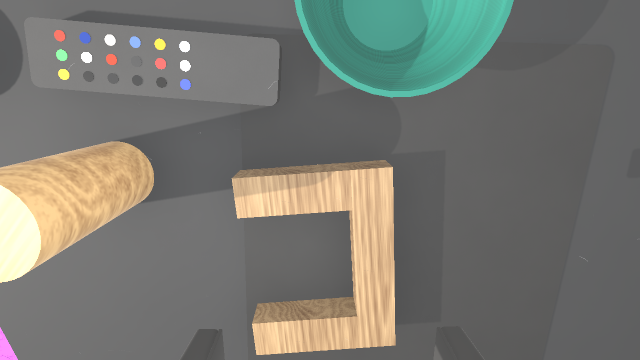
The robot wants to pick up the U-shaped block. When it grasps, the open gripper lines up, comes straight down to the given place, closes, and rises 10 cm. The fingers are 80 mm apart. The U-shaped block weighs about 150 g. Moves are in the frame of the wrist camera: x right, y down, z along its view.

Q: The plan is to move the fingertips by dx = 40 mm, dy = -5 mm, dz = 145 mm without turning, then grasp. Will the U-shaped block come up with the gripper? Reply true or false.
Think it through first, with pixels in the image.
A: Open fingertips: [324, 252] and [422, 251]
Their height above the table: 5 mm
Way in: clear.
The fingers overlap it by 21 mm from their tips.
Width at the pads: 30 mm
Once gripped, the pads press on it head-on.
Weight: about 150 g
Center of mass: [334, 258], 31 mm horizontally from the middle of where it's gripped
The pads can hold that.
Answer: true

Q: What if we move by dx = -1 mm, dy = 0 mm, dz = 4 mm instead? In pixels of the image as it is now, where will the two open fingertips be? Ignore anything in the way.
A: [225, 343] and [428, 340]

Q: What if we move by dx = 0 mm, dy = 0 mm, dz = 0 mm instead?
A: [223, 349] and [434, 347]
